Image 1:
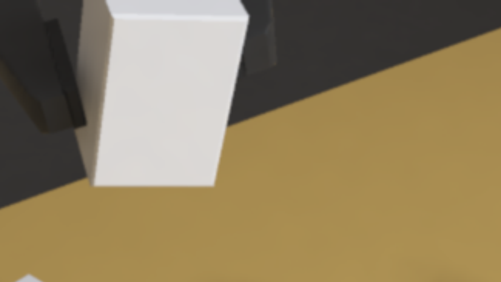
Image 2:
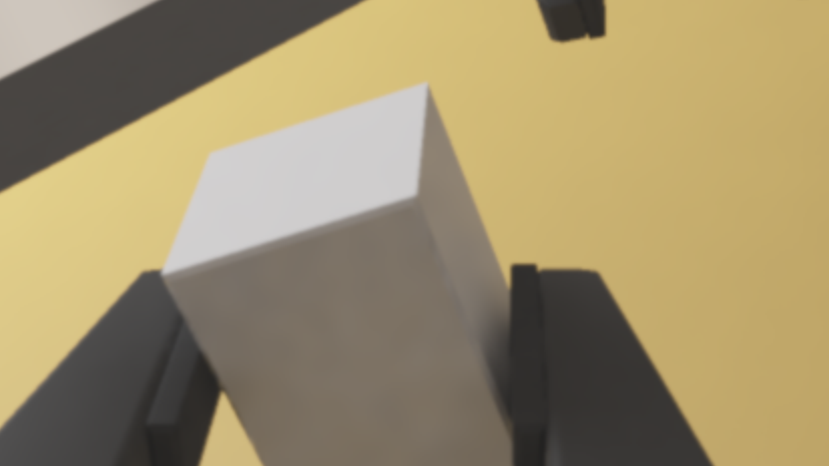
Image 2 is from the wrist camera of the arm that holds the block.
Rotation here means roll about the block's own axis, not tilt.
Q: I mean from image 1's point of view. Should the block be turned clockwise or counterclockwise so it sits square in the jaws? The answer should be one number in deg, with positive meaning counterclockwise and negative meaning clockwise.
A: 19

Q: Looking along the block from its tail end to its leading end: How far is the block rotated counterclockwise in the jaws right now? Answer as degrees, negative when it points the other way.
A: 19

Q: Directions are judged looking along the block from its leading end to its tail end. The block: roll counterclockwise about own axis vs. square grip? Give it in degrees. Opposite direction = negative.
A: -19

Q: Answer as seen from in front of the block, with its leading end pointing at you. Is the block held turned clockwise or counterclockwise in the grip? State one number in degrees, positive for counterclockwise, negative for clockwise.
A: -19
